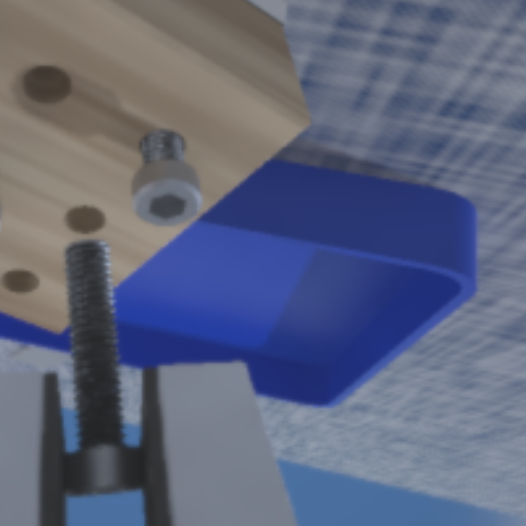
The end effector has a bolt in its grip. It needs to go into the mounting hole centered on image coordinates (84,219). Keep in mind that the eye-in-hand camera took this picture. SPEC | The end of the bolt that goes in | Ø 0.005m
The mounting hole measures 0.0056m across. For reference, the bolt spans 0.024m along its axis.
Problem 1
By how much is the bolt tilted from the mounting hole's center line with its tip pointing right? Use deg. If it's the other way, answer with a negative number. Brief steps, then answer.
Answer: Tip at (86, 246)
20 mm back along its center line: (102, 450)
If it were straight, that would be at (83, 428)
The difference has a component of 20.2 px right
At about 11.09 px/mm, that's 20.2 / 11.09 = 1.8 mm
Its rear end leans asin(1.8 / 20) = 5° that way, so its tip points left
=> -5
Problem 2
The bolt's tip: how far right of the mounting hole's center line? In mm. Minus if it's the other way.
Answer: +0.2
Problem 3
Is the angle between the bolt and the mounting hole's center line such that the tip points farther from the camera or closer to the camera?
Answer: closer
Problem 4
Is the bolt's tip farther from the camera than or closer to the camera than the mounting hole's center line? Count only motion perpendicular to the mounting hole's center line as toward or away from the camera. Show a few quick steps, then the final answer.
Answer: Tip at (86, 246), mounting hole at (84, 219)
Gap along the axis ≈ 15.1 mm
Pushed straight in, it lands at (88, 147)
Its miss has a component of 72.2 px closer to the camera
Scale that way ≈ 5.45 px/mm
Offset = 72.2 / 5.45 = 13.2 mm
=> closer
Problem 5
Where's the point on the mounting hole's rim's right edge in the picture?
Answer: (106, 220)
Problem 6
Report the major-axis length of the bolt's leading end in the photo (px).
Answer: 45 px
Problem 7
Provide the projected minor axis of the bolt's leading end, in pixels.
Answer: 15 px
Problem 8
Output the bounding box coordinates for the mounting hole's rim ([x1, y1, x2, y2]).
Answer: [63, 205, 106, 233]
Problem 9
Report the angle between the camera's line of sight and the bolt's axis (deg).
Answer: 72°
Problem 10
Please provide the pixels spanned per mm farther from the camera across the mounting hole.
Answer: 5.0
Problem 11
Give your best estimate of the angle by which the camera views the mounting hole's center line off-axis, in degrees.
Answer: 49°
